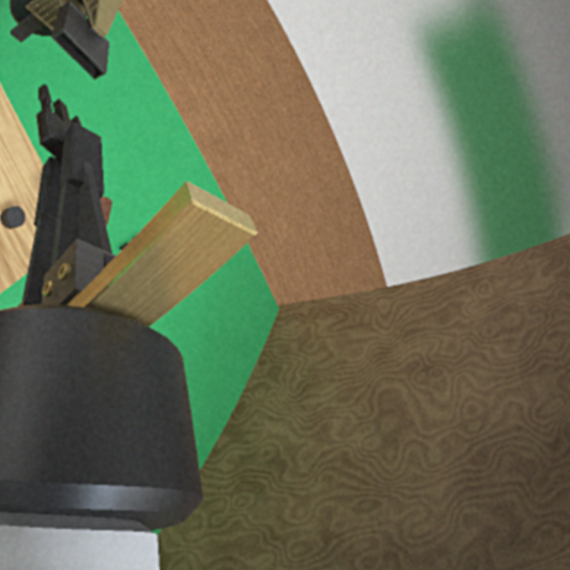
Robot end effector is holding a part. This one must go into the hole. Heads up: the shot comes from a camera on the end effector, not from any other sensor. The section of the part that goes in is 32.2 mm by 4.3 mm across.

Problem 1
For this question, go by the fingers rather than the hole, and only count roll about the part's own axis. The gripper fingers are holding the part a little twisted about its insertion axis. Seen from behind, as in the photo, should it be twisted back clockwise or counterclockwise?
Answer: Counterclockwise
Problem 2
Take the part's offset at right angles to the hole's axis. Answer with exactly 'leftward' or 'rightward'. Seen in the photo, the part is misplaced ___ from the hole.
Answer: leftward
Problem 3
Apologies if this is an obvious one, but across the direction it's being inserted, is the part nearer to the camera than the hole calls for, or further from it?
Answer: further
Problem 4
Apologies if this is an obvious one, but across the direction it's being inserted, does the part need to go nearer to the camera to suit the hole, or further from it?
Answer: nearer
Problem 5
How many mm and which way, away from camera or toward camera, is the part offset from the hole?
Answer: 10 mm away from the camera.
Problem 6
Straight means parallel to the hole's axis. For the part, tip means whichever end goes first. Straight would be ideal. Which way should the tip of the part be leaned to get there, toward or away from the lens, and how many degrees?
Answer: Toward the lens, 15°
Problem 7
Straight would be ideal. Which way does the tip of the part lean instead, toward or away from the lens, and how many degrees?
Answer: Away from the lens, 15°
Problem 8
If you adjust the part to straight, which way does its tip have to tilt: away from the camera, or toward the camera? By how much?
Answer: Toward the camera, 15 degrees
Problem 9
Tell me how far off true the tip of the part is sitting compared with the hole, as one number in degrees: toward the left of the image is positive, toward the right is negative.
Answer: 13°
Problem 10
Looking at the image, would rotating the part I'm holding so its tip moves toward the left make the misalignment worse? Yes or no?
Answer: Yes
